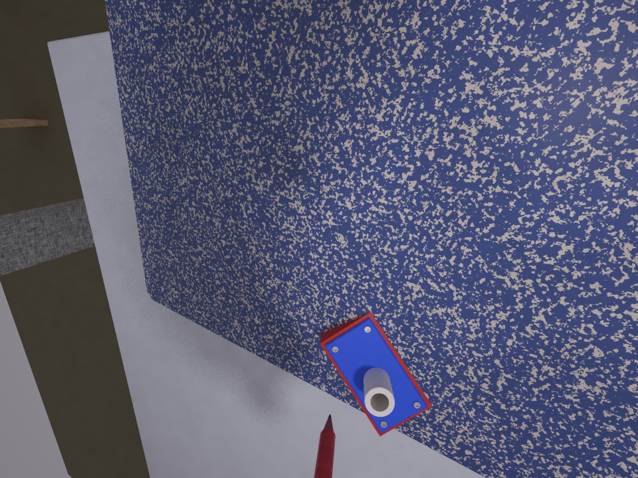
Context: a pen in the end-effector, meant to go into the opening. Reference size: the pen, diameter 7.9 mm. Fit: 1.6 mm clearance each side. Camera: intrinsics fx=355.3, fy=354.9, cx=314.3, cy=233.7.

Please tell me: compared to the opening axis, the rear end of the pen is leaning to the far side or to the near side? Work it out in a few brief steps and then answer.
Leading end at (330, 415)
30 mm back along its center line: (325, 452)
If it were straight, that would be at (325, 447)
The difference has a component of 5.0 px to the far side
At about 2.07 px/mm, that's 5.0 / 2.07 = 2.4 mm
Its rear end leans asin(2.4 / 30) = 5° that way, so its leading end points to the near side
Final answer: Far side
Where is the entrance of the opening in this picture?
(379, 402)
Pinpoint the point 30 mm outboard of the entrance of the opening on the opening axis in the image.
(383, 430)
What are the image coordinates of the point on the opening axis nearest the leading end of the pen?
(381, 418)
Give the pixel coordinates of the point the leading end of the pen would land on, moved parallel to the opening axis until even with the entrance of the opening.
(332, 399)
